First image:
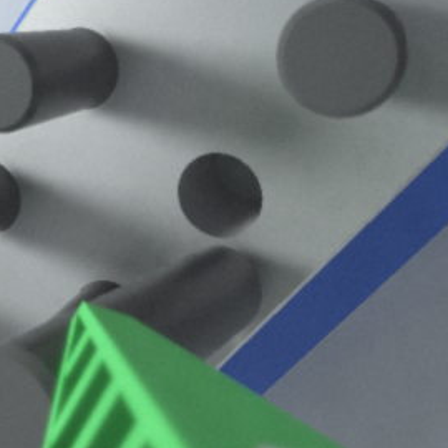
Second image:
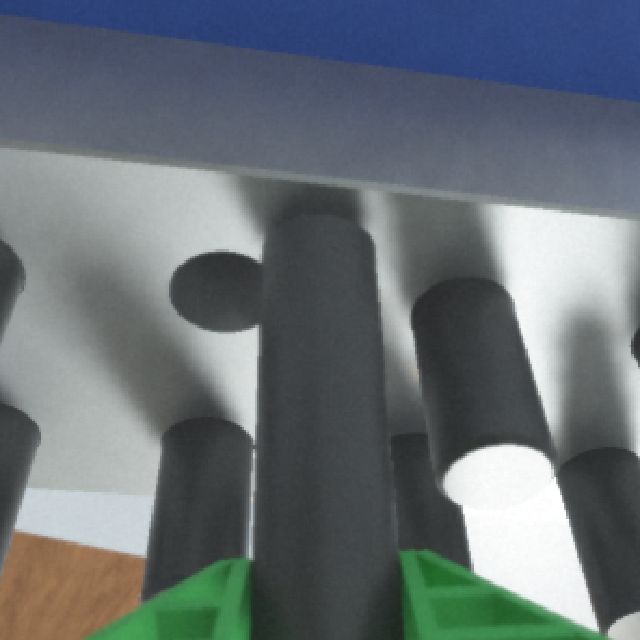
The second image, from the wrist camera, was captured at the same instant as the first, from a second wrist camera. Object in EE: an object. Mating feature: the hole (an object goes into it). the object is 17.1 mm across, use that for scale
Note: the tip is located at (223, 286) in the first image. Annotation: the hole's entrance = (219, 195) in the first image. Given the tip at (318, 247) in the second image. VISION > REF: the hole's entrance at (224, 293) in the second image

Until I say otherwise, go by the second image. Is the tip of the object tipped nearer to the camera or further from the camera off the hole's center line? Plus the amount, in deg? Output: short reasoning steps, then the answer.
If it were straight, the object would be seen about 39° from end-on
It's seen about 51° from end-on
Its rear end leans 51 - 39 = 12° further from the camera, so its tip points nearer to the camera
So: 12° nearer

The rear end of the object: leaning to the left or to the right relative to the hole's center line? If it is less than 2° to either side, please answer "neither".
neither

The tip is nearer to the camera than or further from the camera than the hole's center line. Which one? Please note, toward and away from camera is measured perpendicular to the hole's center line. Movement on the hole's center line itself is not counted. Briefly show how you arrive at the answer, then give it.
The second image: tip at (318, 247), hole at (224, 293)
The first image: tip at (223, 286), hole at (219, 195)
Let g be the gap along the axis, d the offset away from the second image's camera, and s the offset to the right in the second image
s ≈ 14.3 mm
In the second image it looks -8.2 mm out along the axis: 0.67 g + 0.74 d - 0.06 s = -8.2
In the first image it looks 13.1 mm across the axis (right is positive): -0.99 d + 0.12 s = 13.1
Solving: g = 1.7 mm, d = -11.5 mm
So: Nearer
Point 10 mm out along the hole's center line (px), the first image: (205, 209)
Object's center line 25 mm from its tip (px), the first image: (162, 325)
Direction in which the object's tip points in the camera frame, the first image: [0.52, 0.00, 0.85]
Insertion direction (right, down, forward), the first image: [0.37, -0.12, 0.92]
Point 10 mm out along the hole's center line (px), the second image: (220, 338)
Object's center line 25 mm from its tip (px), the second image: (321, 394)
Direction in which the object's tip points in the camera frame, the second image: [-0.03, -0.79, 0.61]
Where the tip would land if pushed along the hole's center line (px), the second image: (318, 240)
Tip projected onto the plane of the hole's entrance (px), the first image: (225, 283)
